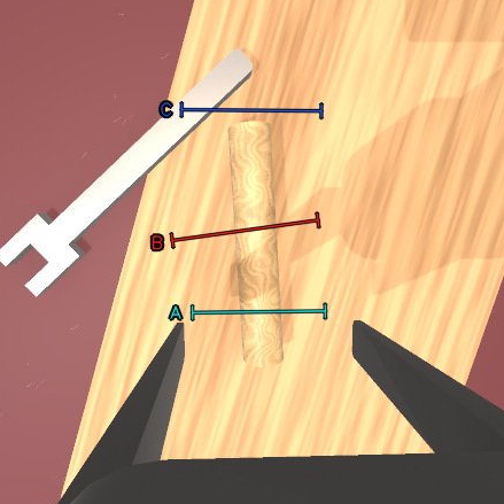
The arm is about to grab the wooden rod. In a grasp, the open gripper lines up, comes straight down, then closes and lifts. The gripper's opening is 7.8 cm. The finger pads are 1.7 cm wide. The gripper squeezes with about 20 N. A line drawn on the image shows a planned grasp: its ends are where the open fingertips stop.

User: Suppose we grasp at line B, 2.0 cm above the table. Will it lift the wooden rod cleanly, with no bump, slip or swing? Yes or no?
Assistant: No
